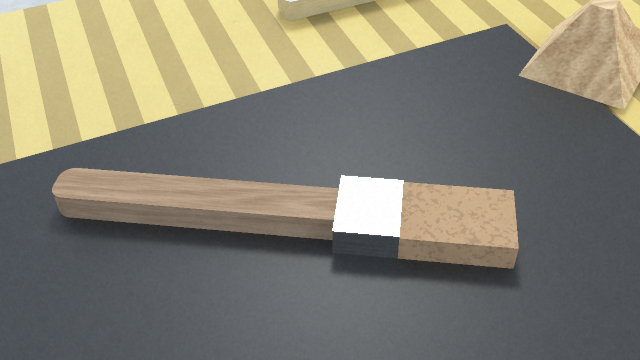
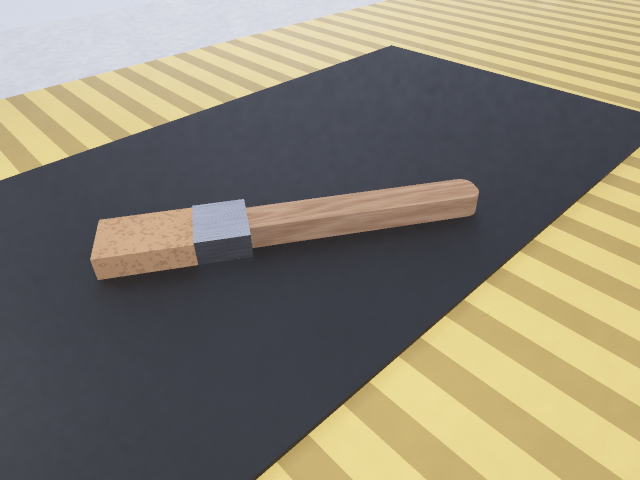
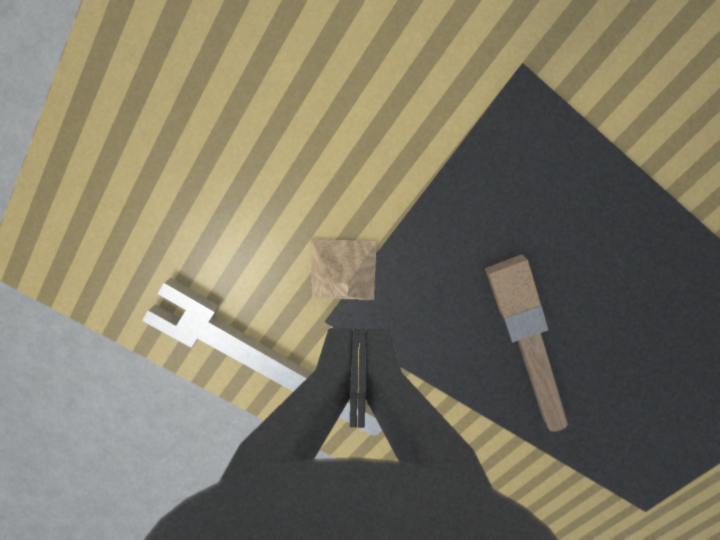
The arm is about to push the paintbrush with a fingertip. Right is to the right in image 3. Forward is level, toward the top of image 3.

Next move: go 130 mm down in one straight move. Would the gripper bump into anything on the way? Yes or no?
No
